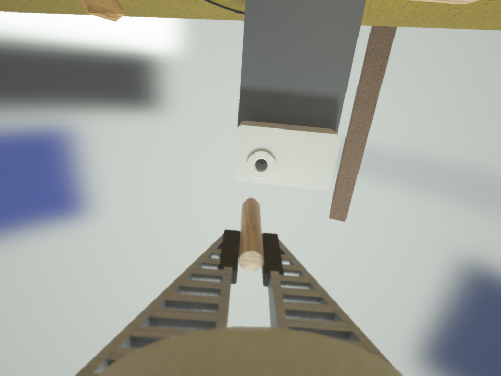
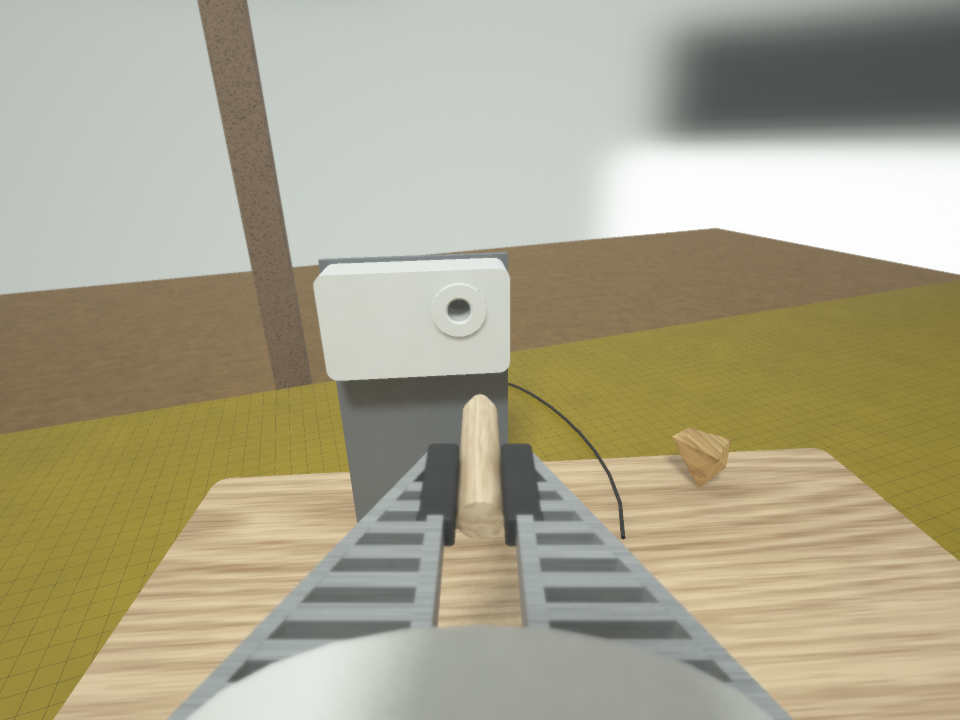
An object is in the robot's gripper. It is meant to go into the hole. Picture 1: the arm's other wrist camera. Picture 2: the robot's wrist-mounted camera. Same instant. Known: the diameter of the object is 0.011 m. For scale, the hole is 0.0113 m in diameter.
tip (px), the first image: (250, 202)
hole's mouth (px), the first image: (261, 165)
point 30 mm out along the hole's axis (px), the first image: (259, 177)
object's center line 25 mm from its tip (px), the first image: (251, 223)
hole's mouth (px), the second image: (459, 311)
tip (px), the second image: (480, 403)
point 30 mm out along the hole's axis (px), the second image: (461, 333)
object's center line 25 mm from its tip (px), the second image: (480, 445)
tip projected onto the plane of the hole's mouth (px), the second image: (466, 319)
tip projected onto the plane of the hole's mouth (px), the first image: (257, 160)

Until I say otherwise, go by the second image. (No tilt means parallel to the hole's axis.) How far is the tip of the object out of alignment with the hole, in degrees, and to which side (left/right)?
4 degrees, right

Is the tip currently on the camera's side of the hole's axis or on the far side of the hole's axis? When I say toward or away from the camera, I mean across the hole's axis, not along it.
far side

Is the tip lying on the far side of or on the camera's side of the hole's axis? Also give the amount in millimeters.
far side, 4.8 mm
